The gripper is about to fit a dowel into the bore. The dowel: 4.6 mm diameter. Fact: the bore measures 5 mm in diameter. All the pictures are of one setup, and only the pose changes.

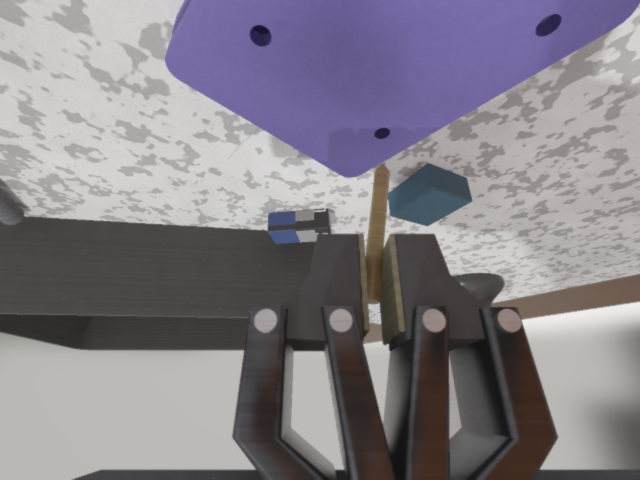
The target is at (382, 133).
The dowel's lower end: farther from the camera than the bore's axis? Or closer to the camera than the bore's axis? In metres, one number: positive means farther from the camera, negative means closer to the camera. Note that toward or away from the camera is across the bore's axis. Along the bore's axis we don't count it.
0.0003
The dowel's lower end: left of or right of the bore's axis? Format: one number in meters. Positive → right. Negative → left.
-0.0010
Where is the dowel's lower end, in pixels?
(382, 165)
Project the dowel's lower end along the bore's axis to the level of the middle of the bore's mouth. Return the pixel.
(379, 134)

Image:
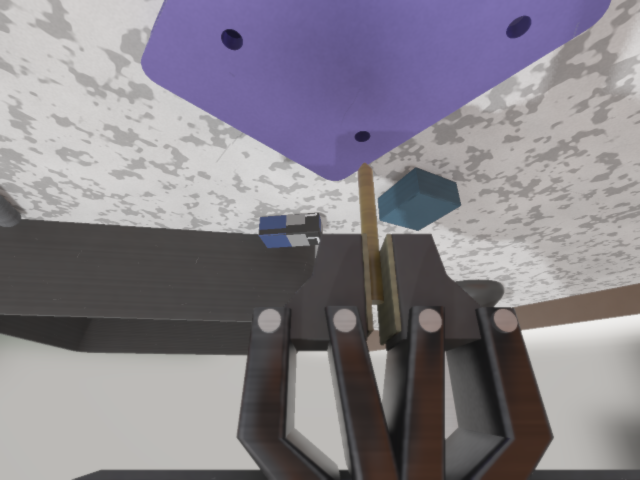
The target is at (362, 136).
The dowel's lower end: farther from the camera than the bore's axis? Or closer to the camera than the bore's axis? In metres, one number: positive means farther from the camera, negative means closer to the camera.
0.0000
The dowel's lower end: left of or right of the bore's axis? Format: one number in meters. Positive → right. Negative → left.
0.0000
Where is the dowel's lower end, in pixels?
(364, 164)
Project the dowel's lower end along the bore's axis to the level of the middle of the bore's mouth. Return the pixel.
(362, 136)

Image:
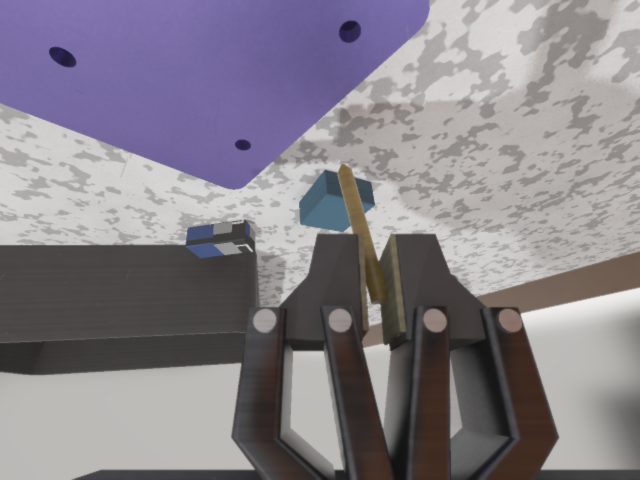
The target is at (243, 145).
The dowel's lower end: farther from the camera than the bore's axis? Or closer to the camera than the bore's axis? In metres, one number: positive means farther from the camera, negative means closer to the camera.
-0.0020
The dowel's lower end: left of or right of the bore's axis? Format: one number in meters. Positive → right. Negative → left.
0.0303
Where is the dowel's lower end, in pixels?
(342, 165)
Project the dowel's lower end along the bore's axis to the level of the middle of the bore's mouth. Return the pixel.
(339, 138)

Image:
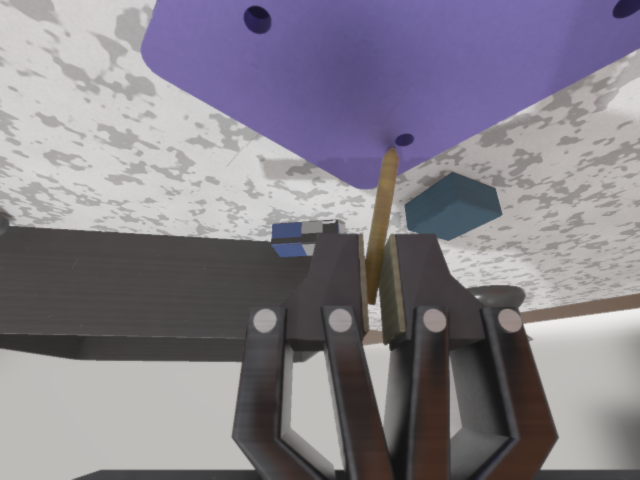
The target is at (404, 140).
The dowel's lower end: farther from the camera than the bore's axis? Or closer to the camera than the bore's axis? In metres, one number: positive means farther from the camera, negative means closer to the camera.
0.0020
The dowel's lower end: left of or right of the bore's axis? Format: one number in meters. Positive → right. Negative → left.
-0.0034
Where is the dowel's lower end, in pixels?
(392, 148)
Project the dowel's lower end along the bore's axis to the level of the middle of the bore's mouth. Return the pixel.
(392, 147)

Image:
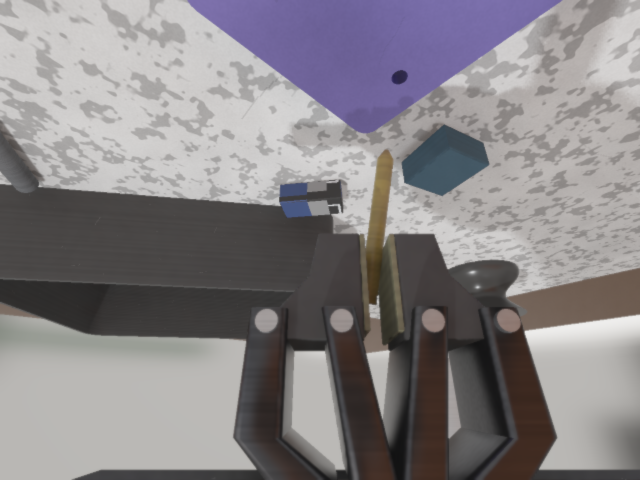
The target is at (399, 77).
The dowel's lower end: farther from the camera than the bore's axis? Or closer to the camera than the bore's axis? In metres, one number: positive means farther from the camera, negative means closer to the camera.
0.0002
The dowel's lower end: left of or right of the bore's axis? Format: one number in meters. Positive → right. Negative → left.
-0.0065
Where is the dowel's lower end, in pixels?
(386, 150)
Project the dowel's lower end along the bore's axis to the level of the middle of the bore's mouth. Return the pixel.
(378, 83)

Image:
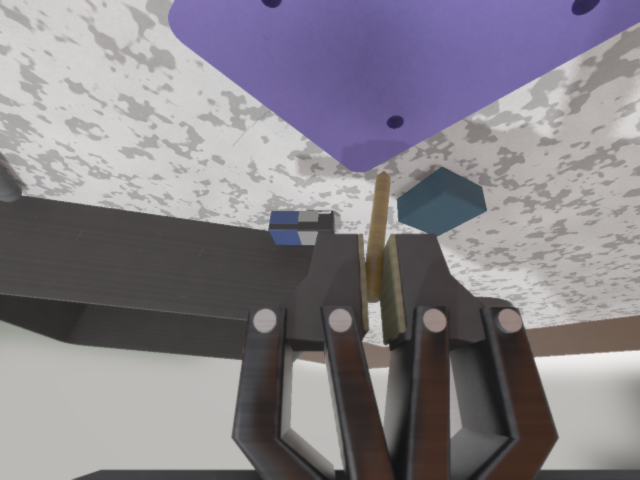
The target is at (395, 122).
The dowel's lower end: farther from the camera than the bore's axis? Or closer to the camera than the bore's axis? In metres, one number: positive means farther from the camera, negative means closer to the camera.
0.0103
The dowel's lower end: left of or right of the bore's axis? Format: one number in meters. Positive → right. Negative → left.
-0.0041
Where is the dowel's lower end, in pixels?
(383, 172)
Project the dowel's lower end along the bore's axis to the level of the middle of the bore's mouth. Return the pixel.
(383, 148)

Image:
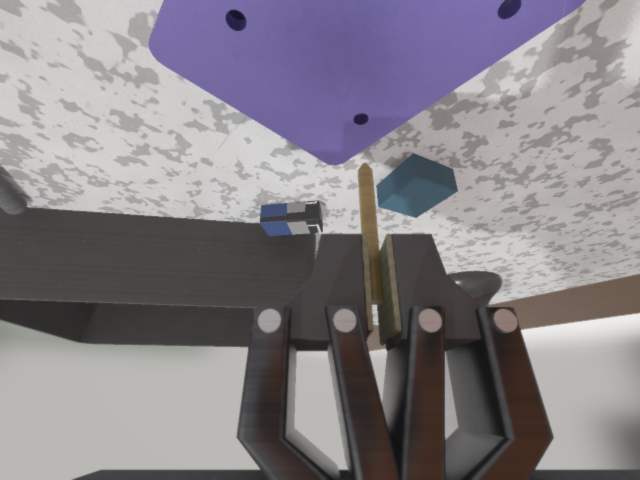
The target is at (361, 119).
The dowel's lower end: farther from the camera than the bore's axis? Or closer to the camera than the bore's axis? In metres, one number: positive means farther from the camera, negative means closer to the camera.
-0.0002
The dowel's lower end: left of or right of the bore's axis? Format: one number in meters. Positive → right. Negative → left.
0.0000
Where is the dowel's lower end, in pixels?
(364, 164)
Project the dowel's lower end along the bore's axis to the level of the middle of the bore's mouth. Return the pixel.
(361, 118)

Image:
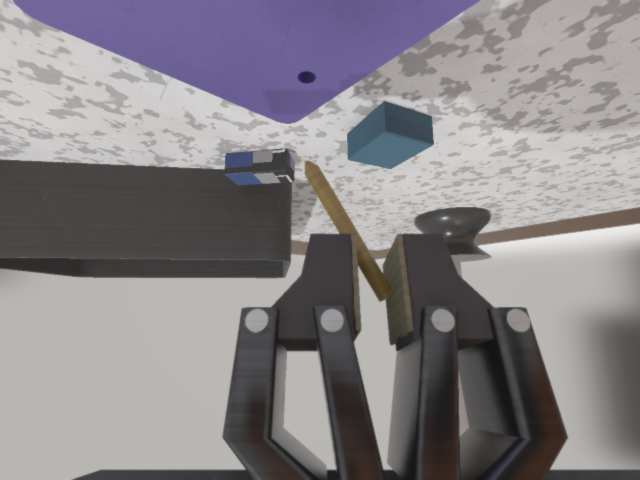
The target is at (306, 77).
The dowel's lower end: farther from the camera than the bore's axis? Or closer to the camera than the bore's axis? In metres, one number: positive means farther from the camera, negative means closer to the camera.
0.0055
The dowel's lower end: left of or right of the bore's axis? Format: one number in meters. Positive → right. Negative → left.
0.0001
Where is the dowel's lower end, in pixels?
(306, 161)
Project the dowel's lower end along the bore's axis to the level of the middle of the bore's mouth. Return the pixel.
(306, 90)
